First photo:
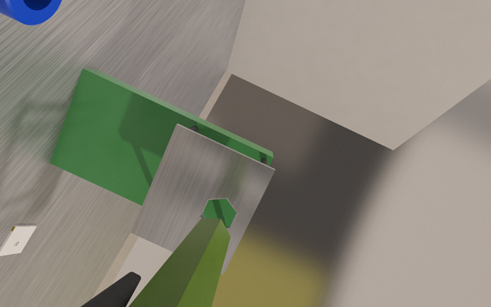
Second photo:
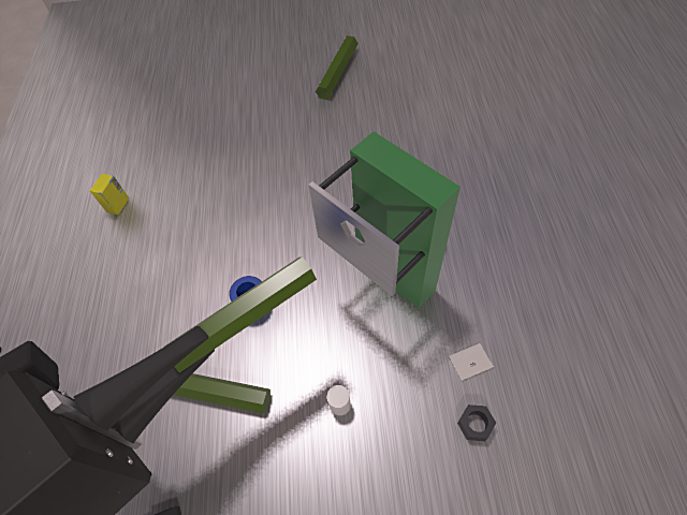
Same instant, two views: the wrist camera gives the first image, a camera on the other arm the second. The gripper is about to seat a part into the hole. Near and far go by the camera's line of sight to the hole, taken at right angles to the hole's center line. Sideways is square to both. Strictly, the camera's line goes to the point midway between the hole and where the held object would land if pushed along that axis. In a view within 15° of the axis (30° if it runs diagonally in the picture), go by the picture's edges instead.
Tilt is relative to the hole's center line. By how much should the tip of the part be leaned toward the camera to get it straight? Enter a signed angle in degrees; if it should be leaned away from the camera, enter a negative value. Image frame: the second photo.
-7°
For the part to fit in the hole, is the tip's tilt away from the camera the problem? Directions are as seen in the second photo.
No
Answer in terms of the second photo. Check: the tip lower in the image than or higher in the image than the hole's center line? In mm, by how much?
Higher, 3.4 mm
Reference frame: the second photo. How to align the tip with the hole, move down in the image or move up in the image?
Down
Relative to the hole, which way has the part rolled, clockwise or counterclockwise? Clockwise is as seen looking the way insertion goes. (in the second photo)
Clockwise
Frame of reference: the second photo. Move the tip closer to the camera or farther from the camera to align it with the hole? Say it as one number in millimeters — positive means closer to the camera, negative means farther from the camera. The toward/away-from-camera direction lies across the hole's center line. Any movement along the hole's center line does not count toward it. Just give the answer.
1.9
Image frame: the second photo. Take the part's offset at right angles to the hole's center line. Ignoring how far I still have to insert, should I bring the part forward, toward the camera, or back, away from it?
I should bring it forward.
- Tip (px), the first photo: (210, 236)
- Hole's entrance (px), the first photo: (218, 214)
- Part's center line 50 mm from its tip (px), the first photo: (193, 268)
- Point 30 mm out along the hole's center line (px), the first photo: (211, 233)
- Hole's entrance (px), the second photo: (353, 233)
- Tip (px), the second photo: (308, 268)
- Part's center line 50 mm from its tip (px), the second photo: (246, 309)
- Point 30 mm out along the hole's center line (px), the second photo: (323, 260)
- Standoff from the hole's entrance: 41.1 mm
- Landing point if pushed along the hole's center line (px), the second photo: (349, 231)
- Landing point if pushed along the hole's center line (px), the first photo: (221, 209)
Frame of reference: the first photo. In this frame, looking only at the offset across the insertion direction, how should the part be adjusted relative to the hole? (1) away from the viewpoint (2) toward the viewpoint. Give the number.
1
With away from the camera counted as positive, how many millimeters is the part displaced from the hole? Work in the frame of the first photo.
-3.9 mm
